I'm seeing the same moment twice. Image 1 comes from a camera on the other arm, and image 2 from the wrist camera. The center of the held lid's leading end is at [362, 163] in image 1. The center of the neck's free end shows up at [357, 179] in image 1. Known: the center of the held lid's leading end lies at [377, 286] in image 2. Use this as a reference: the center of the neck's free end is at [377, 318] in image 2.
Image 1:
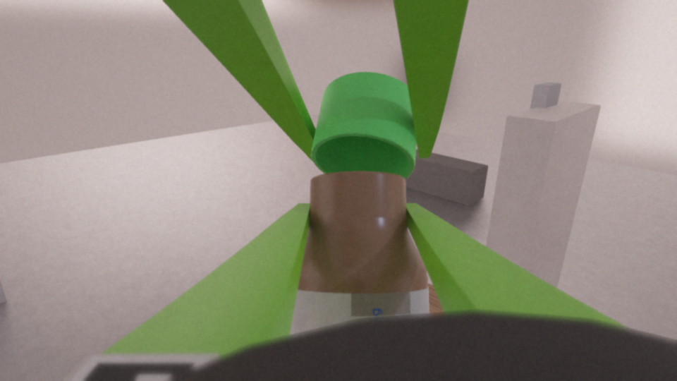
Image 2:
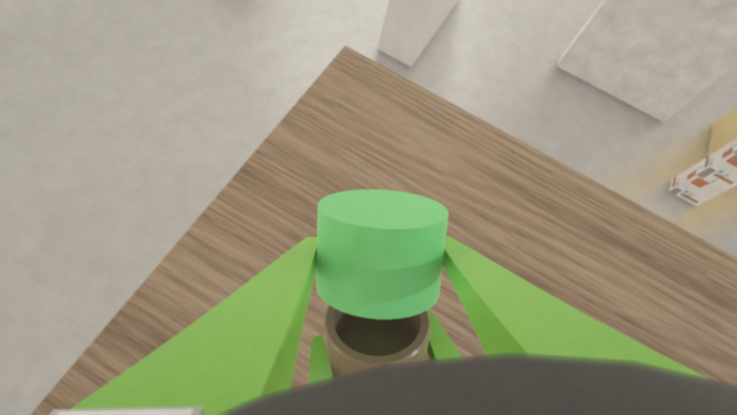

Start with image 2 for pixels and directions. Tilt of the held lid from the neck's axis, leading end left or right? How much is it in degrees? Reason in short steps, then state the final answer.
Leading end at [377, 286]
20 mm back along its center line: [381, 230]
If it were straight, that would be at [378, 241]
The difference has a component of 2.1 px right
At about 3.2 px/mm, that's 2.1 / 3.2 = 0.7 mm
Its tail end leans asin(0.7 / 20) = 2° that way, so its leading end points left
=> left, 2 deg

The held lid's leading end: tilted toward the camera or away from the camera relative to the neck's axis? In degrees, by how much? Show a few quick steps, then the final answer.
Leading end at [377, 286]
20 mm back along its center line: [381, 230]
If it were straight, that would be at [378, 241]
The difference has a component of 14.2 px away from the camera
At about 2.09 px/mm, that's 14.2 / 2.09 = 6.8 mm
Its tail end leans asin(6.8 / 20) = 20° that way, so its leading end points toward the camera
=> toward, 20 deg

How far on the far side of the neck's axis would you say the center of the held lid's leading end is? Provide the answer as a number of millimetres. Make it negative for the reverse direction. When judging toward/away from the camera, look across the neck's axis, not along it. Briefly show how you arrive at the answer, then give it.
Image 2: leading end at [377, 286], neck at [377, 318]
Image 1: leading end at [362, 163], neck at [357, 179]
Let g be the gap along the axis, d the offset away from image 2's camera, and s the offset to the right in image 2
s ≈ -0.2 mm
In image 2 it looks 10.1 mm out along the axis: 0.63 g + 0.78 d = 10.1
In image 1 it looks 6.4 mm out along the axis: 0.99 g - 0.15 d + 0.05 s = 6.4
Solving: g = 7.5 mm, d = 6.9 mm
=> 6.9
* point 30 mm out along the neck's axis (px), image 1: [357, 102]
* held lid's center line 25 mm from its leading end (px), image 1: [369, 111]
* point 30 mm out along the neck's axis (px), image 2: [379, 250]
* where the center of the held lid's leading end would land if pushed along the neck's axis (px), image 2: [377, 302]
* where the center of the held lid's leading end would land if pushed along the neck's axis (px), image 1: [362, 182]

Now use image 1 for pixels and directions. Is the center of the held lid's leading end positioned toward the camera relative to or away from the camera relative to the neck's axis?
away

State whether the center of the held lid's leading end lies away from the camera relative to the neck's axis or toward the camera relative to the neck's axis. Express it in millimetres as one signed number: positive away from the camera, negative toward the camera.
6.6
